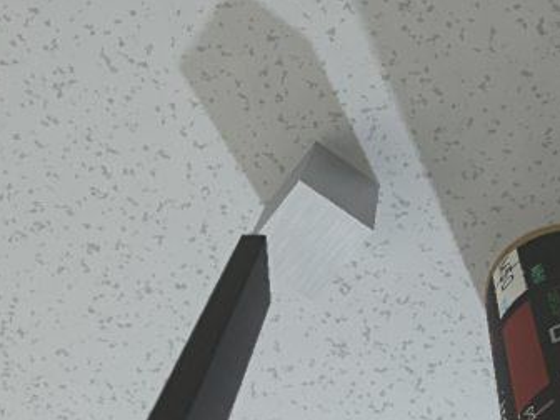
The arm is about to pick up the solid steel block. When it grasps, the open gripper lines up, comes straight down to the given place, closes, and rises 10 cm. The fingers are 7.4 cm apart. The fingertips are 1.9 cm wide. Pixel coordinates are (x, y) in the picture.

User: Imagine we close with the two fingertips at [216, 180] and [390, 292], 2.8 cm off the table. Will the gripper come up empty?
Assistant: No.
